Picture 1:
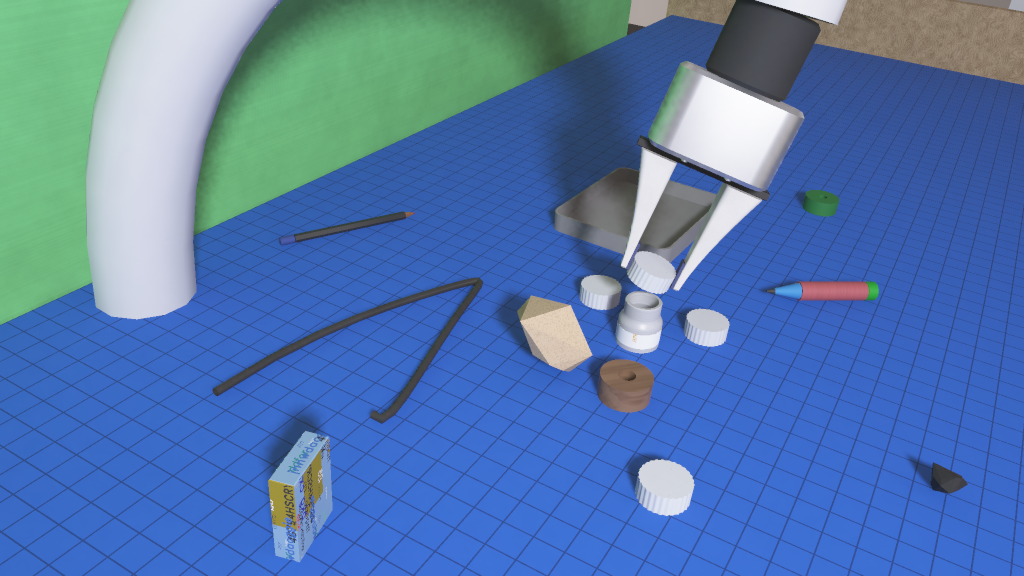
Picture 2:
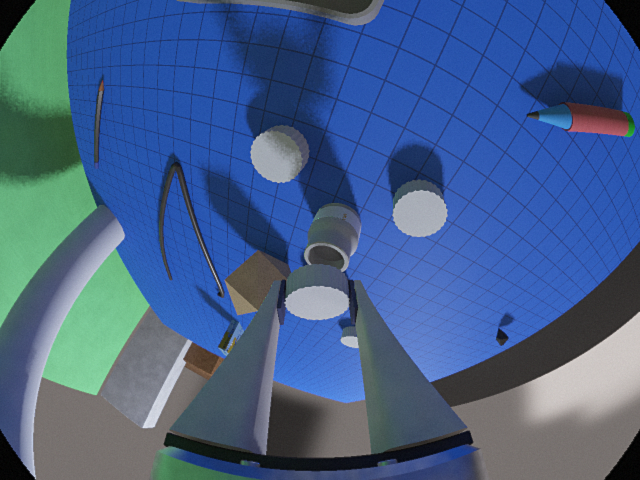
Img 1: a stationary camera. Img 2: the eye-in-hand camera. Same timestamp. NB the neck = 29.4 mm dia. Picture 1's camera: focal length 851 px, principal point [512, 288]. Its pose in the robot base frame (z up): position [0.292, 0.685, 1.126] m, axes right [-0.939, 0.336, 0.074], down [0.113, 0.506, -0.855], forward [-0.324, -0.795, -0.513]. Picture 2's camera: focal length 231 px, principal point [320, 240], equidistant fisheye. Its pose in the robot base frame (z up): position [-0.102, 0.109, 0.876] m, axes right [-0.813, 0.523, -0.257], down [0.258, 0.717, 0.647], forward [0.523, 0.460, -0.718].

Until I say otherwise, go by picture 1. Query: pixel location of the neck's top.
[644, 300]

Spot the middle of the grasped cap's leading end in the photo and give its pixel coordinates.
[647, 279]

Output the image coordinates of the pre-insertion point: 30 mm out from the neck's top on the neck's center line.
[650, 267]

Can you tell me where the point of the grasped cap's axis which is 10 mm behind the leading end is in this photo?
[652, 269]

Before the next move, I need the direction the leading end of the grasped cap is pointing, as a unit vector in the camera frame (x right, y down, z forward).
[-0.34, 0.77, 0.54]

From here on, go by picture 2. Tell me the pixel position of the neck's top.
[325, 259]

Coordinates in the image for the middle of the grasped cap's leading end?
[317, 283]

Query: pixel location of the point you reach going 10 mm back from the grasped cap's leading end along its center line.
[317, 298]

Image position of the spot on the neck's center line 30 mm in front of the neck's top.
[312, 297]

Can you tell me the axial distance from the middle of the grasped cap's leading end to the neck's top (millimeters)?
20

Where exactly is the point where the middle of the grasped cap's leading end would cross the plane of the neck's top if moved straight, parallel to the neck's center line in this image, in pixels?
[325, 260]

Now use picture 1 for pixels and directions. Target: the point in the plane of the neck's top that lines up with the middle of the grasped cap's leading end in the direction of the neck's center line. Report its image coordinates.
[643, 300]

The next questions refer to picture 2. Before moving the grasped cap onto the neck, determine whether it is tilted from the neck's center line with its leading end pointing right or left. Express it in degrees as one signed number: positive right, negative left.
-16

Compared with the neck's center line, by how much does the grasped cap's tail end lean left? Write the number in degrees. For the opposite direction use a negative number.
-16

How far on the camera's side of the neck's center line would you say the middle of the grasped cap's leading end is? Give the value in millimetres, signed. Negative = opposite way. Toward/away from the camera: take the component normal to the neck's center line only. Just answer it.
-1

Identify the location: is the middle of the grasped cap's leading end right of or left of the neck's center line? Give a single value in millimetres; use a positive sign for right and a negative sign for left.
0
